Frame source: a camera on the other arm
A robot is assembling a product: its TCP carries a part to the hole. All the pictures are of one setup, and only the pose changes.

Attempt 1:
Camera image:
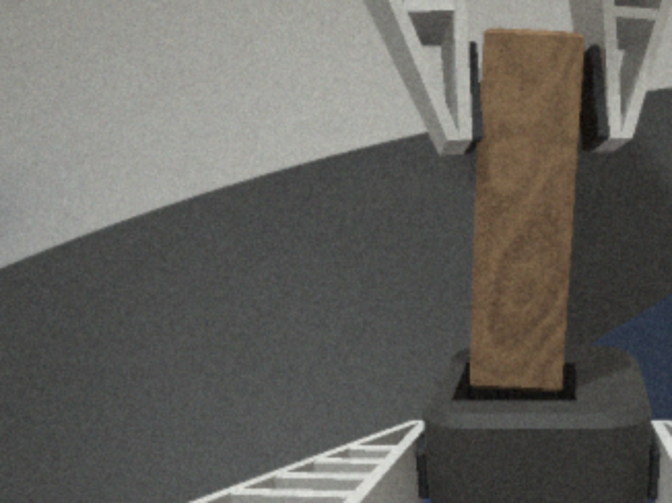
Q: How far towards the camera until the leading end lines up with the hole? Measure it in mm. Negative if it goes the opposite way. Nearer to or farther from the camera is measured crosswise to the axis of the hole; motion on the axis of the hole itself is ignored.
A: +0.2

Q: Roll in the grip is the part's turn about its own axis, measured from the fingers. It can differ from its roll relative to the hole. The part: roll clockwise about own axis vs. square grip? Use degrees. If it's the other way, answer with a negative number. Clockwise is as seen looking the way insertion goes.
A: +16

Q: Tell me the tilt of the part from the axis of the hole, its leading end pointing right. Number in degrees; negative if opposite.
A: -4
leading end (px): (516, 376)

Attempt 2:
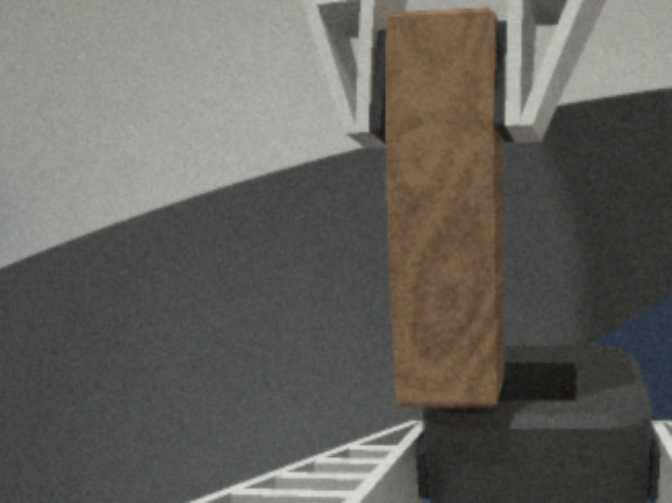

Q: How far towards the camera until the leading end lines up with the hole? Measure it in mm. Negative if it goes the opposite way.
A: -11.3

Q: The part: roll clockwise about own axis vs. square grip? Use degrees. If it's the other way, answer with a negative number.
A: -6

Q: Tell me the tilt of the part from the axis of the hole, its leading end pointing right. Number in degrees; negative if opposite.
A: -1
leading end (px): (453, 394)

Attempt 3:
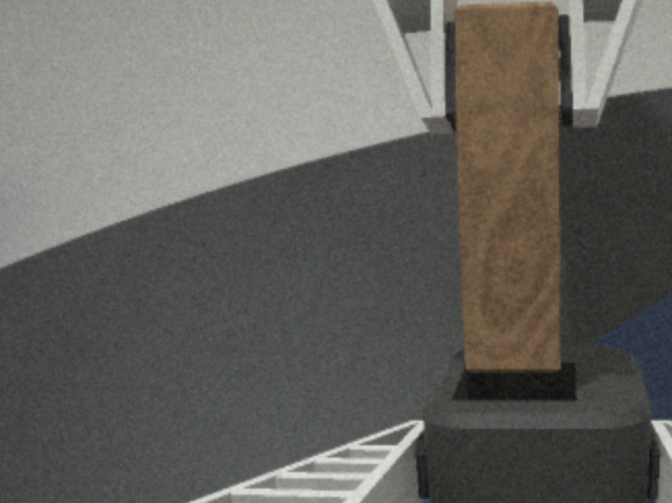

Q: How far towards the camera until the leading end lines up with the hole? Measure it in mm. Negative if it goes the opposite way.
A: -2.0

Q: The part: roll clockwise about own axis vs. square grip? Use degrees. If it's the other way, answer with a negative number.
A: 0

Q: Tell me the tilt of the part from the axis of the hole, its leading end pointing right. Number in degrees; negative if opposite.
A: 0
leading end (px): (515, 359)
